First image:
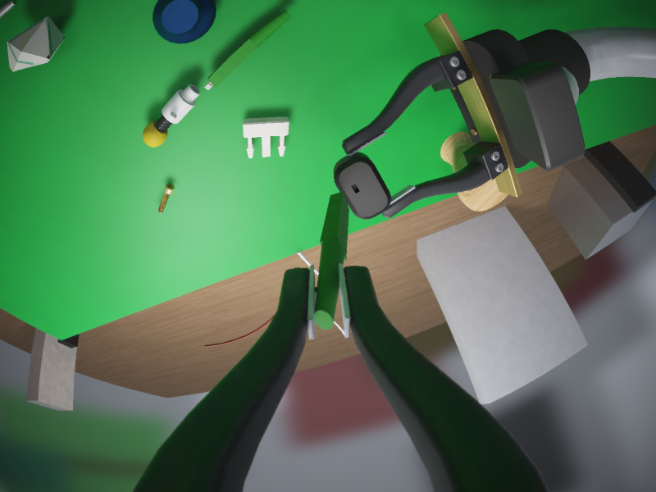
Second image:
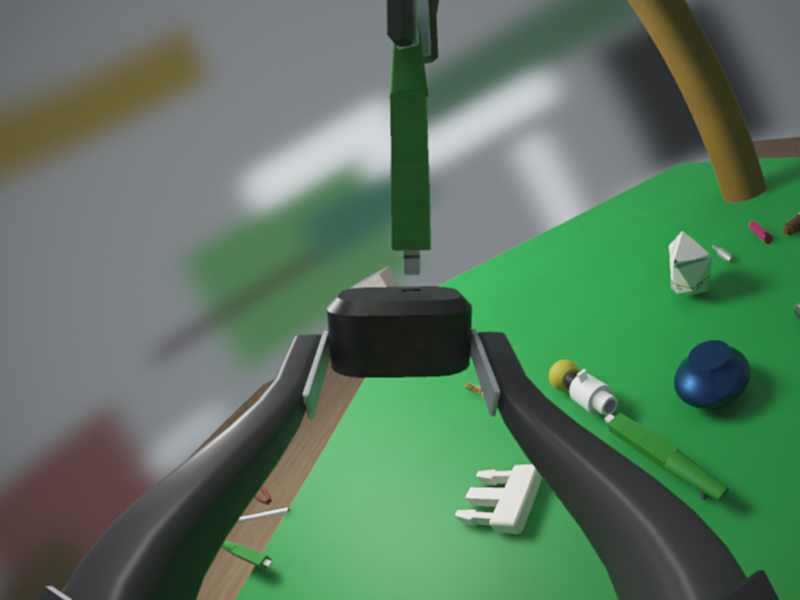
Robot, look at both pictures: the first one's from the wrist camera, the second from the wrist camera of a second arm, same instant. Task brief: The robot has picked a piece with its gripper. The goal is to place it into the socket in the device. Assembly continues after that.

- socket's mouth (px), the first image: (355, 188)
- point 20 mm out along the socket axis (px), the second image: (410, 204)
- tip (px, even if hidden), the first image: (340, 197)
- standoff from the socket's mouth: 2 mm
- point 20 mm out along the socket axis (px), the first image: (359, 201)
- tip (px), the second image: (412, 274)
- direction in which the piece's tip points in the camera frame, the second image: [0.02, 0.99, 0.10]
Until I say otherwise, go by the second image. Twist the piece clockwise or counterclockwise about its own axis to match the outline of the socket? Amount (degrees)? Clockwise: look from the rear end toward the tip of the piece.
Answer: Can't tell exactly from this view: somewhere between 1 degree clockwise and 28 degrees counterclockwise. A closer look or another angle would help.
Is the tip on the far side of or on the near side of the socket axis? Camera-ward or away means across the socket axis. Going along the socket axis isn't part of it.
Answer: far side
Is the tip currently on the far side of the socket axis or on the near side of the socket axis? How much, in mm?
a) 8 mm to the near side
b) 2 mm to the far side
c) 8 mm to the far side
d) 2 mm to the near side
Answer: c
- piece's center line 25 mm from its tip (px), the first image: (337, 219)
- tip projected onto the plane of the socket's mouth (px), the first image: (340, 195)
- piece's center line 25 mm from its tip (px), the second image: (410, 178)
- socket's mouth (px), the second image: (410, 290)
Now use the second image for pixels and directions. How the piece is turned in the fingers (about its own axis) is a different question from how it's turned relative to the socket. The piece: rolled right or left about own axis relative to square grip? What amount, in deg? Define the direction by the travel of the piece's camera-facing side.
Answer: Unclear from this view: somewhere between 1 degree right and 30 degrees right. A closer look or another angle would help.
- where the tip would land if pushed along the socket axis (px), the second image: (412, 284)
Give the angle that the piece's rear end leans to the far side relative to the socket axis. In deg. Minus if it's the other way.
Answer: 6
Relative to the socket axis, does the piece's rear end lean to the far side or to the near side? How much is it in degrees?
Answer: far side, 6 degrees
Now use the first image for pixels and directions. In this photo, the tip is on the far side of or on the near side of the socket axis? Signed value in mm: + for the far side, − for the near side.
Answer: 2
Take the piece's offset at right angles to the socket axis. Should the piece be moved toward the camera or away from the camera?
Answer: toward the camera
